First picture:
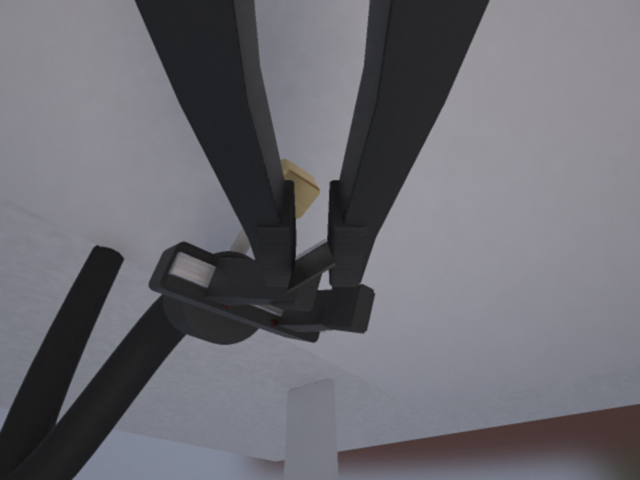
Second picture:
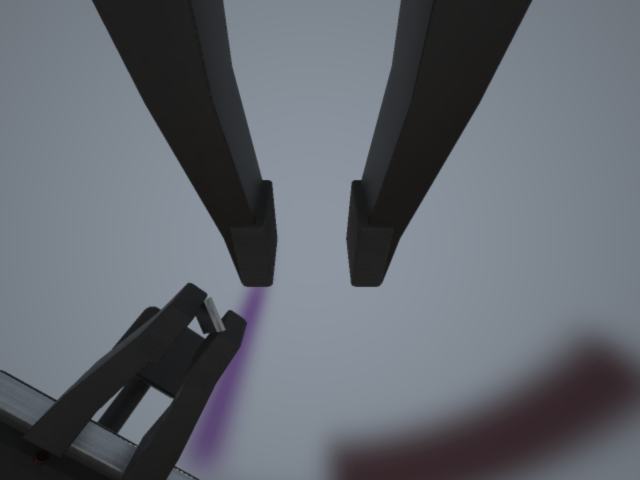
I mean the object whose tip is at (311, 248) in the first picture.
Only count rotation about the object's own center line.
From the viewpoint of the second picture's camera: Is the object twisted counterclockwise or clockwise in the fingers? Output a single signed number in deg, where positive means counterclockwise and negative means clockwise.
-31

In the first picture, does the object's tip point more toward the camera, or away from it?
Away
